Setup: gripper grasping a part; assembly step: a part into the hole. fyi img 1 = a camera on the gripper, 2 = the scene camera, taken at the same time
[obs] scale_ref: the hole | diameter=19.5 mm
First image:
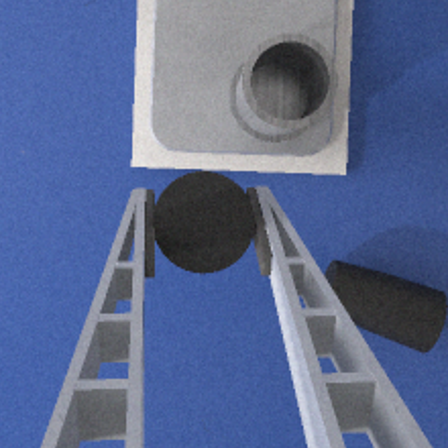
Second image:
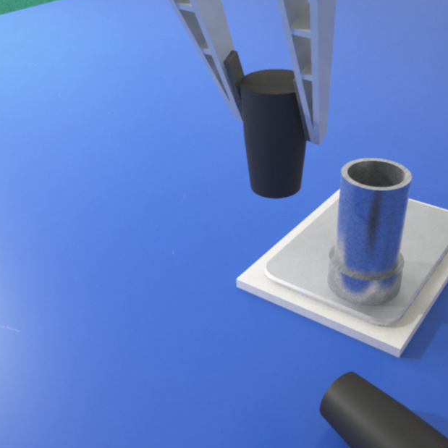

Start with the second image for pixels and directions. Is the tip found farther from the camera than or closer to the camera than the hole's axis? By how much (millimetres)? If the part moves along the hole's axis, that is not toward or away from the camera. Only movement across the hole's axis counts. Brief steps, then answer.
Tip at (275, 185), hole at (376, 173)
Gap along the axis ≈ 3.6 mm
Pushed straight in, it lands at (275, 195)
Its miss has a component of 28.0 px closer to the camera
Scale that way ≈ 1.44 px/mm
Offset = 28.0 / 1.44 = 19.4 mm
Final answer: closer, 19.4 mm
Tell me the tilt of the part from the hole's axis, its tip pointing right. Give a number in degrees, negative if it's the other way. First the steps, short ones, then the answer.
Tip at (275, 185)
30 mm back along its center line: (275, 95)
If it were straight, that would be at (277, 94)
The difference has a component of 1.5 px left
At about 3.46 px/mm, that's 1.5 / 3.46 = 0.4 mm
Its top leans asin(0.4 / 30) = 1° that way, so its tip points right
Final answer: 1
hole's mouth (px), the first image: (290, 81)
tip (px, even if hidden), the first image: (203, 206)
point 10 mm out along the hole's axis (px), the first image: (295, 75)
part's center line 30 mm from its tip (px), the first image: (203, 220)
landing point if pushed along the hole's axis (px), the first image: (203, 206)
